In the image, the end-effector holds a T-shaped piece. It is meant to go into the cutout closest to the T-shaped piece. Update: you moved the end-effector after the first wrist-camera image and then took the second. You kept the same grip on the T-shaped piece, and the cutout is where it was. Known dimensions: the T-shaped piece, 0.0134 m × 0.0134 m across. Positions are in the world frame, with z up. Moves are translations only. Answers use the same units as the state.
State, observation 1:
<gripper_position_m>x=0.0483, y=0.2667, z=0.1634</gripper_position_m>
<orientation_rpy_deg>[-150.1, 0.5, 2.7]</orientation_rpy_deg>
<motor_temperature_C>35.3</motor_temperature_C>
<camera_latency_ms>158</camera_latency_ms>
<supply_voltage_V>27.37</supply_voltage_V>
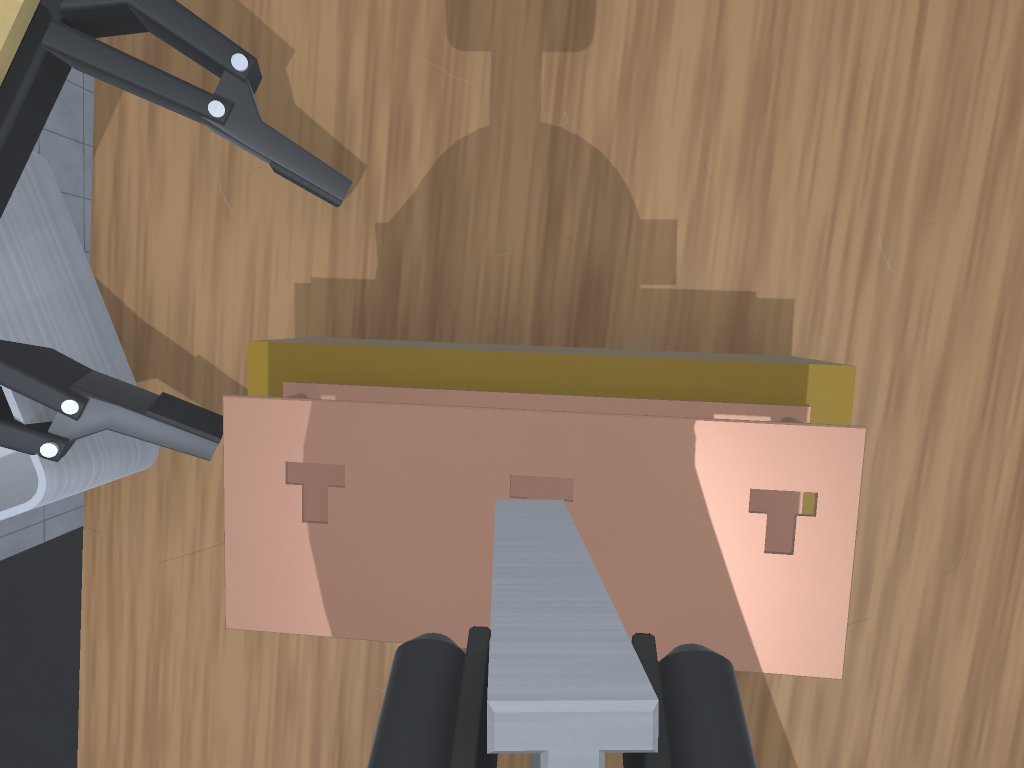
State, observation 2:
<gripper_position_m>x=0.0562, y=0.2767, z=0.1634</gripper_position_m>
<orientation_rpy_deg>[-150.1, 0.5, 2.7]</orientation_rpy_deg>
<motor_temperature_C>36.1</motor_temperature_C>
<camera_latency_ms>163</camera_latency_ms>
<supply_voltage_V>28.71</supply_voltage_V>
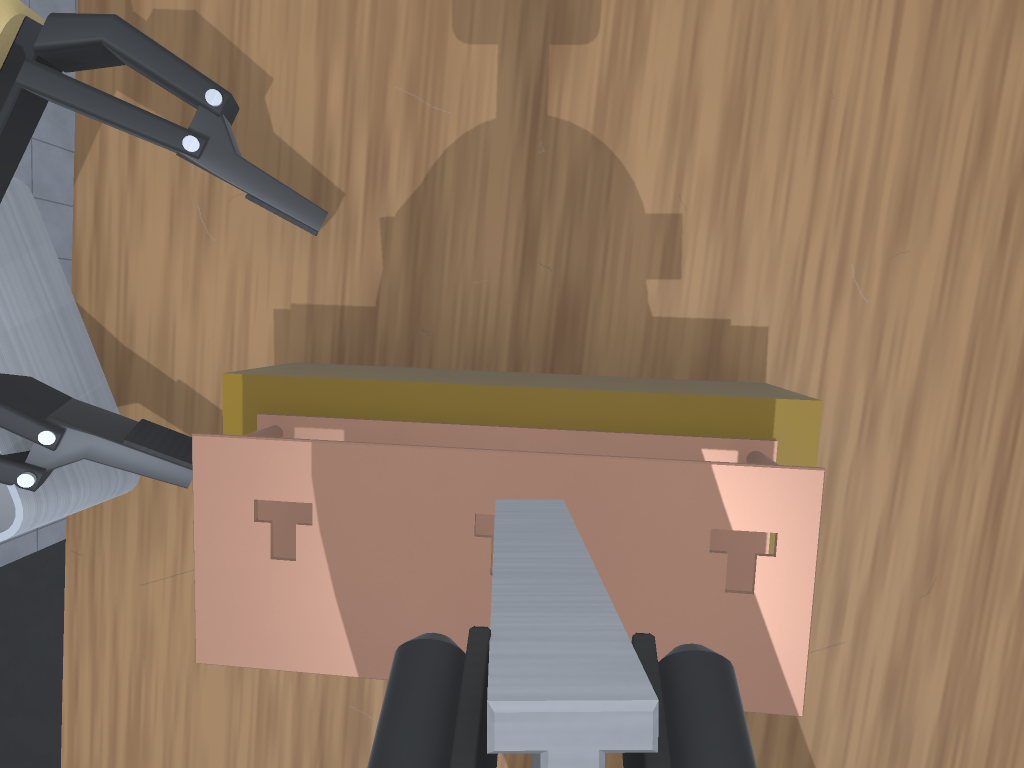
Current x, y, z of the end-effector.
x=0.0562, y=0.2767, z=0.1634

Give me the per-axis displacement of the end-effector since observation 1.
x=0.0079, y=0.0100, z=0.0000

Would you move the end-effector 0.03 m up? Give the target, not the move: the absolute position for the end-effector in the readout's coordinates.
x=0.0562, y=0.2767, z=0.1934
